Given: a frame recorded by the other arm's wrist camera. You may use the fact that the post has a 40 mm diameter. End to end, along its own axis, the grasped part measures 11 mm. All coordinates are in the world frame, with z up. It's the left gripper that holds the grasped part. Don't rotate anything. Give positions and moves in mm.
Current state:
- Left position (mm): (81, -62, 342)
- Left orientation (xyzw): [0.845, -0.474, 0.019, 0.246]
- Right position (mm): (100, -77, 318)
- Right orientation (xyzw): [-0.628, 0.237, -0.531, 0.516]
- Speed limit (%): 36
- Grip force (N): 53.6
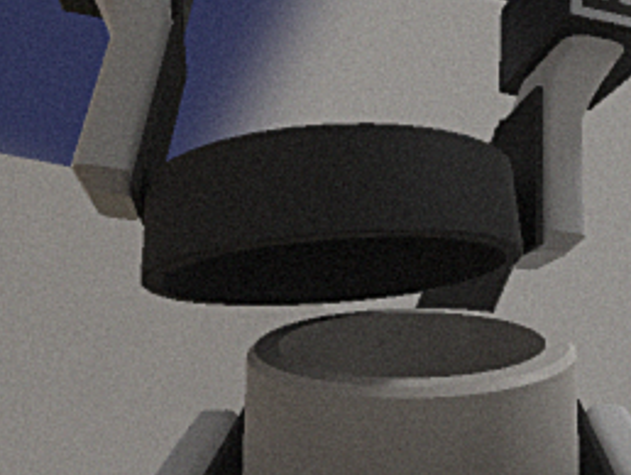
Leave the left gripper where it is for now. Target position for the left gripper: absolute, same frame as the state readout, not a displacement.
(81, -62, 342)

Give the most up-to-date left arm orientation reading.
[0.845, -0.474, 0.019, 0.246]
